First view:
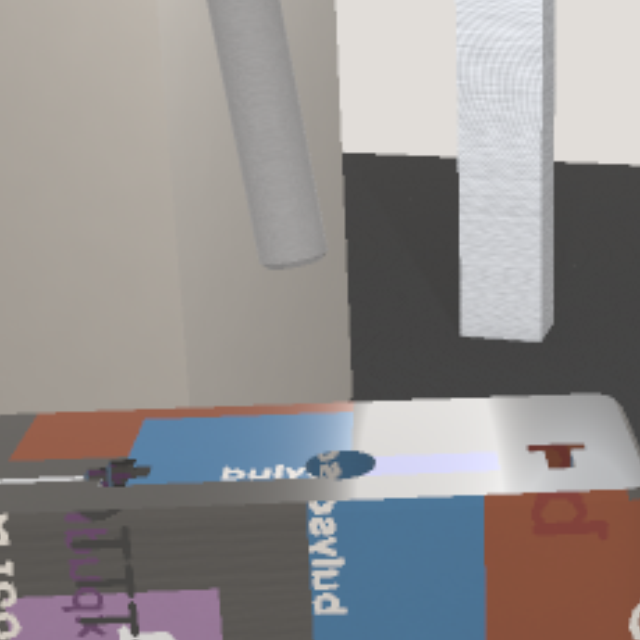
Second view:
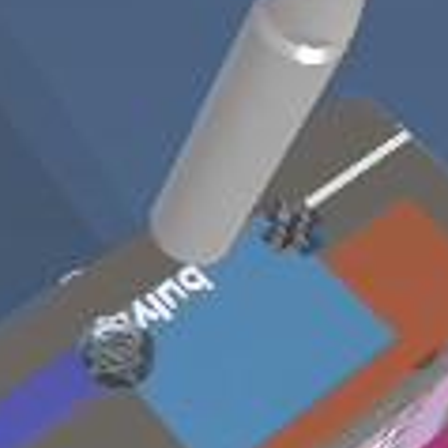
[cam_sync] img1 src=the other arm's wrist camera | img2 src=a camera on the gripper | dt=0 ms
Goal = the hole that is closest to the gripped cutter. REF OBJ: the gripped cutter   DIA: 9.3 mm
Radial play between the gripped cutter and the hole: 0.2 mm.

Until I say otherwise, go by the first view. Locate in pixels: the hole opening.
[340, 464]
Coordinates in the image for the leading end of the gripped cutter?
[295, 263]
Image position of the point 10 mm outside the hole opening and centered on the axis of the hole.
[337, 396]
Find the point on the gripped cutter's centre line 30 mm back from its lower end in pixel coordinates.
[250, 37]
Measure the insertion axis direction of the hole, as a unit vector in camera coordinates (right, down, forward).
[0.01, 0.95, 0.31]
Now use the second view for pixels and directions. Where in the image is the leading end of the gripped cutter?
[188, 232]
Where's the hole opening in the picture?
[116, 351]
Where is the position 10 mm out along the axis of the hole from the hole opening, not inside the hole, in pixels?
[122, 312]
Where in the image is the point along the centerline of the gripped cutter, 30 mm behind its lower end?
[275, 70]
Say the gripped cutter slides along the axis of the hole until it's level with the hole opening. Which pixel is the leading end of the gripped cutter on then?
[165, 350]
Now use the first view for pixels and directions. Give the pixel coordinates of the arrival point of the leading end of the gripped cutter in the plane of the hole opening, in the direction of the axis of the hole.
[305, 455]
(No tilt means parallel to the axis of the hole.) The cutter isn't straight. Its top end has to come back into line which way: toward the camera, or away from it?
toward
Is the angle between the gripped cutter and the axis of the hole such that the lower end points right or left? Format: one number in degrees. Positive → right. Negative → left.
8
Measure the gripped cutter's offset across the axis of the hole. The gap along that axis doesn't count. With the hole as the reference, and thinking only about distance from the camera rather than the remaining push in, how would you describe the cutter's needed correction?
Closer to the camera
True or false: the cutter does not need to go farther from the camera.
True
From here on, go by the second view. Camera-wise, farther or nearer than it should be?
Farther
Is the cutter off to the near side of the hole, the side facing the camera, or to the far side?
far
